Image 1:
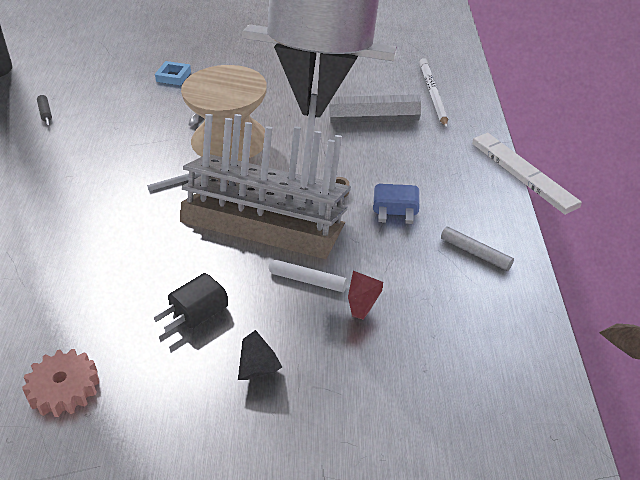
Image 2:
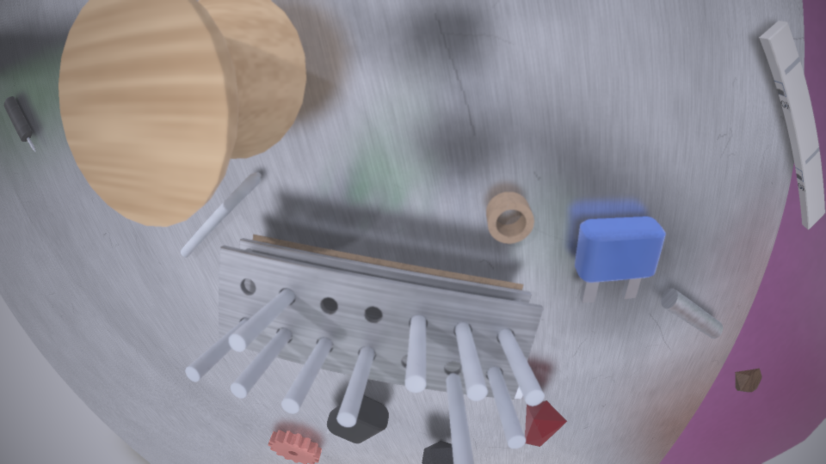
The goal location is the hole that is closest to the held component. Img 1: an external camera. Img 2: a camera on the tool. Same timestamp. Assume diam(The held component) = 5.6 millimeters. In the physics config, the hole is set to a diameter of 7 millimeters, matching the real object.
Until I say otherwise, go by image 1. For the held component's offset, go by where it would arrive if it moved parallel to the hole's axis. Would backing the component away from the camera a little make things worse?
No
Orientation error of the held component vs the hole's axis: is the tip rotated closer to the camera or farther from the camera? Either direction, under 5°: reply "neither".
neither
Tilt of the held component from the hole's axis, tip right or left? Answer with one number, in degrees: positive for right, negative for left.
0.0
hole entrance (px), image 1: (304, 188)
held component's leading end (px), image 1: (303, 187)
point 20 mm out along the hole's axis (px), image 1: (306, 164)
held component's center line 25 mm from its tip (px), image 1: (307, 157)
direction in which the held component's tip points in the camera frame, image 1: [-0.12, 0.92, 0.38]
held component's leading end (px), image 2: (452, 375)
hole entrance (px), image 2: (453, 368)
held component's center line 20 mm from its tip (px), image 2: (456, 404)
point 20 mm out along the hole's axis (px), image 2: (457, 397)
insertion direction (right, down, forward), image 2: [0.03, -0.16, 0.99]
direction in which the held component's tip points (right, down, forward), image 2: [0.03, -0.16, 0.99]
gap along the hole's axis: 0.0013 m
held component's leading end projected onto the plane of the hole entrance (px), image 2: (452, 374)
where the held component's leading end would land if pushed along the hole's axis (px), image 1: (303, 189)
